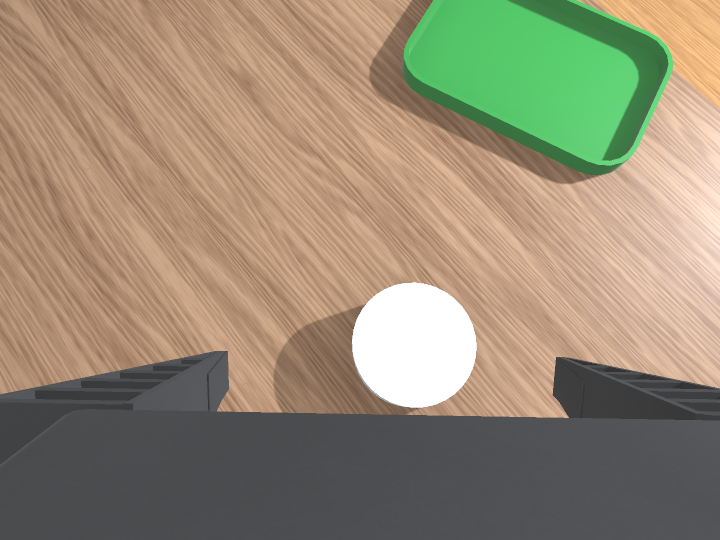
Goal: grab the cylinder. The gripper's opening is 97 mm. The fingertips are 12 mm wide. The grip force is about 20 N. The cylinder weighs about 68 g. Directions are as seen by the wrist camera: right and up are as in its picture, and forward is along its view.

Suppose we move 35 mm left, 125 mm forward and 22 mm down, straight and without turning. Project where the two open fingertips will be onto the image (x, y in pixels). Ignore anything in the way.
(226, 363) and (401, 366)

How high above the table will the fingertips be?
-3 mm

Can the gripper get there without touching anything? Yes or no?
No

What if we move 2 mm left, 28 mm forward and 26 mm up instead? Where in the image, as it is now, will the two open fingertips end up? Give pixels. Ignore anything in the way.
(245, 280) and (517, 285)

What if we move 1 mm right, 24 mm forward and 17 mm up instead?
(251, 307) and (530, 312)

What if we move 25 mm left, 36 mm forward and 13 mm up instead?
(188, 314) and (449, 319)

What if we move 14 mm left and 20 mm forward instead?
(204, 357) and (489, 363)

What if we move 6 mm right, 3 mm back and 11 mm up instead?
(247, 335) and (579, 341)

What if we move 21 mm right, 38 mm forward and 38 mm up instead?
(311, 249) and (568, 254)

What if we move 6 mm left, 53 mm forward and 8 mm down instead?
(248, 362) and (486, 366)

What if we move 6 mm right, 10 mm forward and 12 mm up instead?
(255, 326) and (560, 332)
